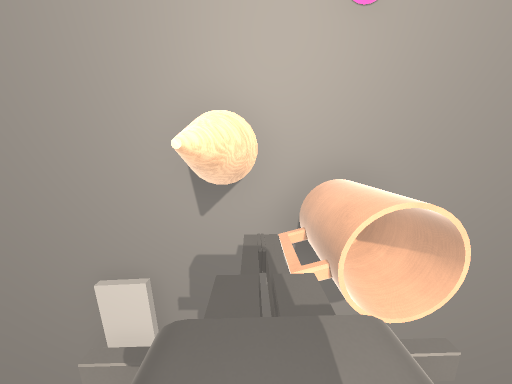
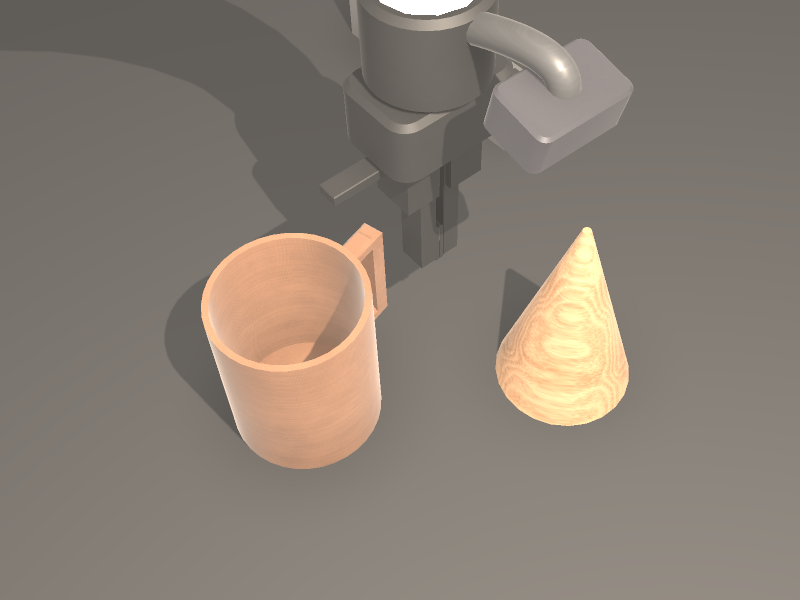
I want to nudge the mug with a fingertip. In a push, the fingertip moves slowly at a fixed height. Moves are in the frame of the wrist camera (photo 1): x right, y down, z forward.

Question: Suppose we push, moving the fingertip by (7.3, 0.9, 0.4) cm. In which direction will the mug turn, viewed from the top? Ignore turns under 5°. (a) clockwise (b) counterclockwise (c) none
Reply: b

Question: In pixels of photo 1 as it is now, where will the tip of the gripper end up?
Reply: (352, 253)

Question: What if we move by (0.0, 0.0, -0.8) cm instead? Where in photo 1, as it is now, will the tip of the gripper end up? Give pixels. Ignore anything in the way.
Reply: (260, 246)

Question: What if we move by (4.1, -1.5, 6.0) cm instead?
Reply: (297, 215)

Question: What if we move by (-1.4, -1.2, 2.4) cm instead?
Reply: (243, 223)

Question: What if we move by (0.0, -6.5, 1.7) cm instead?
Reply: (259, 163)

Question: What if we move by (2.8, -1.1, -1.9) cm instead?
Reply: (301, 234)

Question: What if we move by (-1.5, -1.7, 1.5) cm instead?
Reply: (242, 218)

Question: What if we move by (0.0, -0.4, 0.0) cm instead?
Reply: (260, 237)
